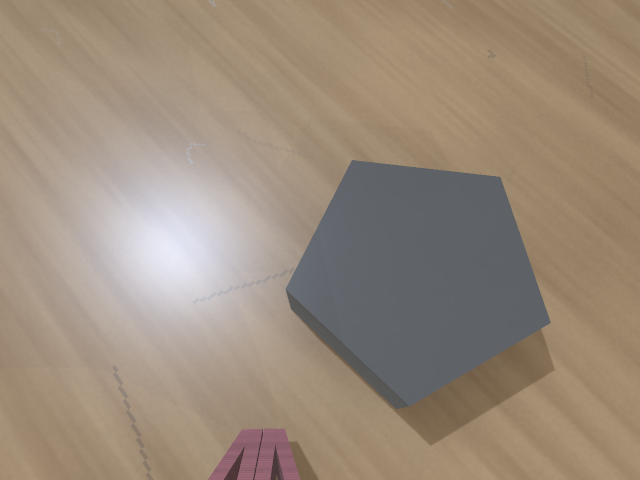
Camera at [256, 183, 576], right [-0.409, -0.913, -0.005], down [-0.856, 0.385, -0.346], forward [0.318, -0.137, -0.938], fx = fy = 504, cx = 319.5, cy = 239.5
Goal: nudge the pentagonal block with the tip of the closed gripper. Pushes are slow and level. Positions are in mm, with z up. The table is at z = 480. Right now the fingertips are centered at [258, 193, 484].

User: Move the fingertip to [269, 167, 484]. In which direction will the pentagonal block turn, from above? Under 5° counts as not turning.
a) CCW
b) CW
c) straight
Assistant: c

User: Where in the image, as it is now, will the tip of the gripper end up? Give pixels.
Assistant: [377, 320]

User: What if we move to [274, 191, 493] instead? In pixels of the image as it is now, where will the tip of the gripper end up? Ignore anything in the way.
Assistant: [237, 337]
